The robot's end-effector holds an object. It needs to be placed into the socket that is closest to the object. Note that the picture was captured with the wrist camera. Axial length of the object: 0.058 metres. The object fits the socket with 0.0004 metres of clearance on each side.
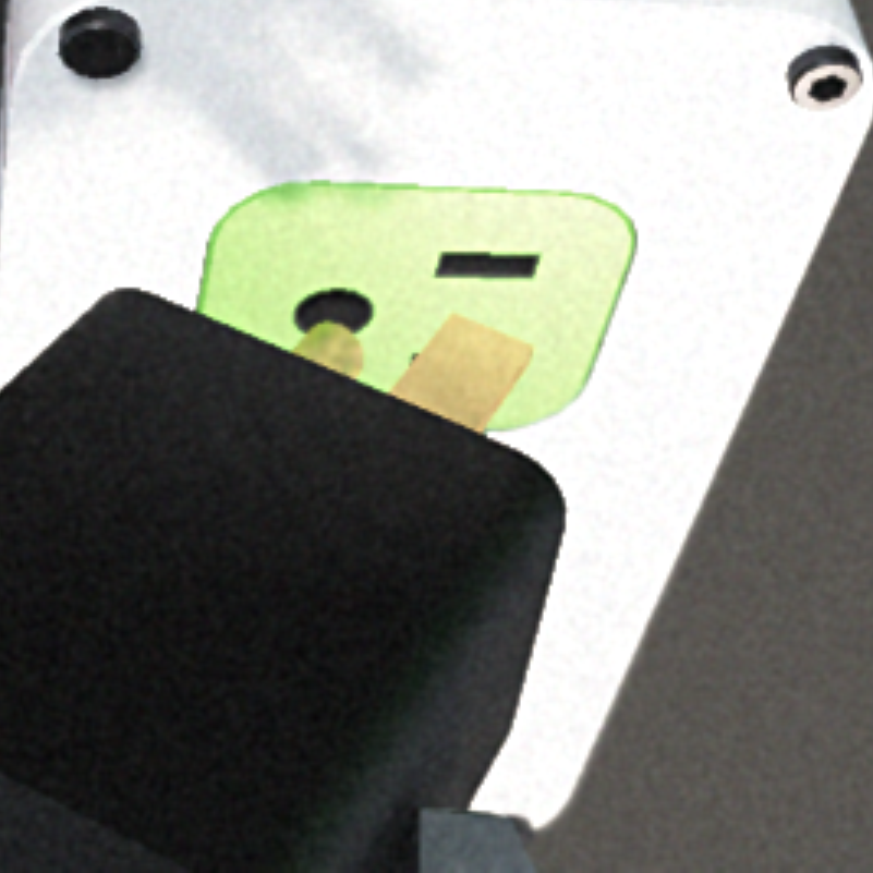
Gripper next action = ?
Tilt the object's rear end 27° to the right and 24° further from the camera, pivoting on its tip. Roll it 2° clockwise, as seen from its rear end. Move the object 8.5 mm further from the camera. Then slide it straight in.

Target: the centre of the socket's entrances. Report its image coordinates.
[407, 315]

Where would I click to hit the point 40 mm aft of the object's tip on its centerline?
[121, 747]

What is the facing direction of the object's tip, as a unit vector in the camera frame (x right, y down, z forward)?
[0.39, -0.32, 0.86]

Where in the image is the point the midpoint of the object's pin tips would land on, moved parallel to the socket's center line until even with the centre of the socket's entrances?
[395, 247]
